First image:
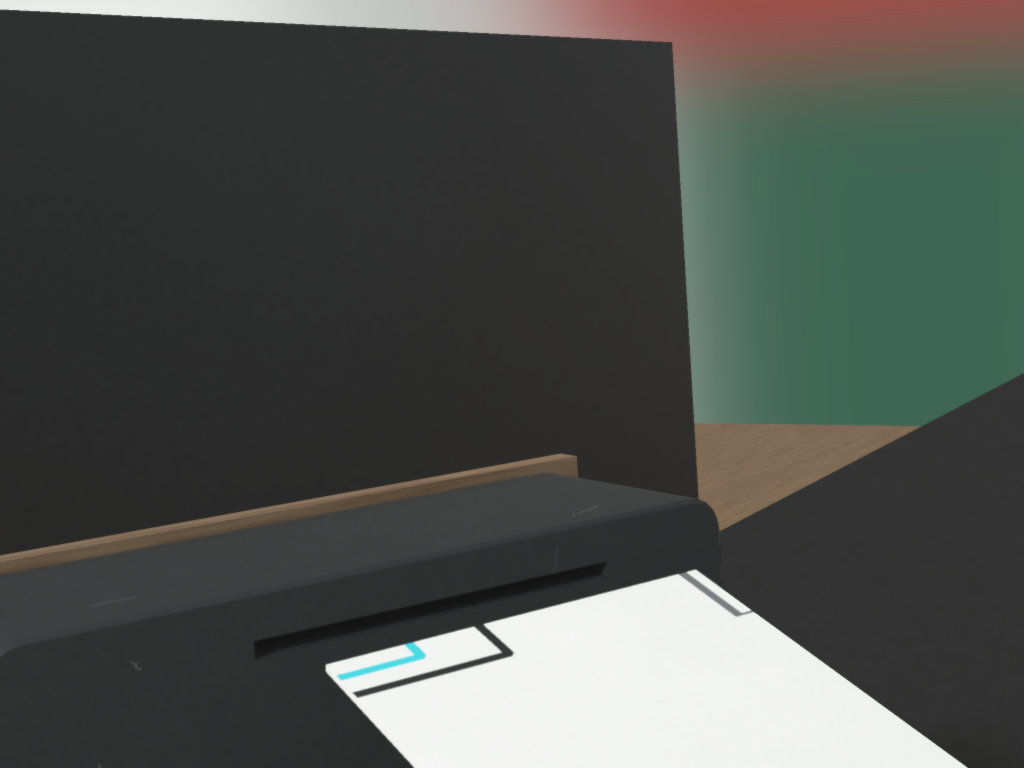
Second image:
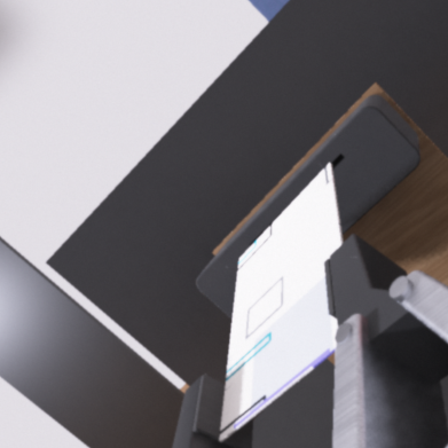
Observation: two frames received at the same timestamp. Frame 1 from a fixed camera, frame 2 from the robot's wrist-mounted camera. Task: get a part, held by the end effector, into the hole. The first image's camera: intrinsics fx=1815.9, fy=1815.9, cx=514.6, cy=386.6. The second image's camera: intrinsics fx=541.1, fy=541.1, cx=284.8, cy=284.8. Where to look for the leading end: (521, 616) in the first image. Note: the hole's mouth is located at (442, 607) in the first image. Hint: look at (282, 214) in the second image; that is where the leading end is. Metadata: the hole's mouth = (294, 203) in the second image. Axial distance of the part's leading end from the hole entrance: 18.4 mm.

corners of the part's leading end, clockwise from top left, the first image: (336, 661), (686, 571), (685, 577), (335, 667)
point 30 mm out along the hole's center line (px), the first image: (576, 648)
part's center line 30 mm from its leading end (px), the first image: (662, 739)
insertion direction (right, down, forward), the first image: [-0.56, -0.06, 0.82]
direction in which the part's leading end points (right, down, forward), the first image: [-0.52, -0.36, 0.77]
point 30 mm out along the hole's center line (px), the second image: (279, 228)
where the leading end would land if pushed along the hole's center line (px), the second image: (291, 200)
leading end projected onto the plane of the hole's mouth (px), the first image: (442, 593)
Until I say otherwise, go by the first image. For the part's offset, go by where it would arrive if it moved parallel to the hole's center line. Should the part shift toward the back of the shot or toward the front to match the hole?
Toward the back
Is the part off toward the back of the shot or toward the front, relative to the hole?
Toward the front
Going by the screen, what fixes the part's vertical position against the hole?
Bring it lower
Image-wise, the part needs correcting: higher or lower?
Lower
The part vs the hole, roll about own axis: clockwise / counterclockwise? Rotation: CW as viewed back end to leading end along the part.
counterclockwise
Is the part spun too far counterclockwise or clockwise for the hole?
Counterclockwise
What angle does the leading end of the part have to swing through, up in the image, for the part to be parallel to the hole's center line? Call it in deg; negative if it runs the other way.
-17
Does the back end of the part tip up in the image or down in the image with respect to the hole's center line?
down
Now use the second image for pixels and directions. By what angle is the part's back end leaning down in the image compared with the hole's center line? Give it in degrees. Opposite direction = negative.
13
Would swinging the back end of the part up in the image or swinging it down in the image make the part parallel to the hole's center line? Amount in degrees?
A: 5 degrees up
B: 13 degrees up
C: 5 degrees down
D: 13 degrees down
B
